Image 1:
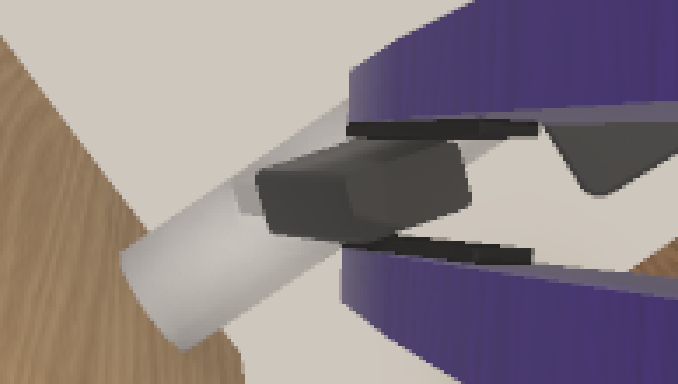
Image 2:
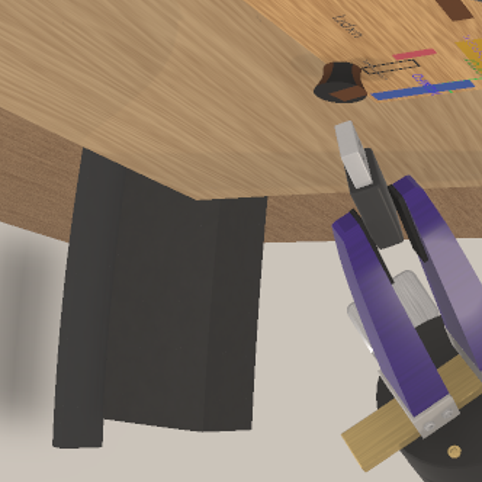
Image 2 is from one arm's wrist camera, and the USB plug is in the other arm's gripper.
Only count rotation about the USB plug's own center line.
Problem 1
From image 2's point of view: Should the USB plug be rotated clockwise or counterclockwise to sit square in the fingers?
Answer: counterclockwise
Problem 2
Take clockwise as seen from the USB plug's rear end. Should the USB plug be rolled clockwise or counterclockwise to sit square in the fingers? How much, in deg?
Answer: 19° clockwise
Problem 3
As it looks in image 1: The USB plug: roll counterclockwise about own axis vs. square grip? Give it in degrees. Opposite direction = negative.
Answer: 19
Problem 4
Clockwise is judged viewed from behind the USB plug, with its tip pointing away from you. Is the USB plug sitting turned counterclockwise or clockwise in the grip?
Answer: counterclockwise
